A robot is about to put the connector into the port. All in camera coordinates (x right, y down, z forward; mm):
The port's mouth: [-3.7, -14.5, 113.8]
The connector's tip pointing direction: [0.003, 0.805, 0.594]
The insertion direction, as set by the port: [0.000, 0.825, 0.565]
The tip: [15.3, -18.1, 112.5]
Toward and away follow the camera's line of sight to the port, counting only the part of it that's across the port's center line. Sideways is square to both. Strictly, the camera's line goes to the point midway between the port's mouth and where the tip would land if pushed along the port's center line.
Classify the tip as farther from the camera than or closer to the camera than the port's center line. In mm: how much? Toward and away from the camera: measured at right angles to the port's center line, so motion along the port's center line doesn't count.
2.0 mm farther
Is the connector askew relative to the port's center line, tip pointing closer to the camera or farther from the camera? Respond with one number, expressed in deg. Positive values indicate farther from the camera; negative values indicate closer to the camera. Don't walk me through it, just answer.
2
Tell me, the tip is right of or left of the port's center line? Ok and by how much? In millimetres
18.9 mm right
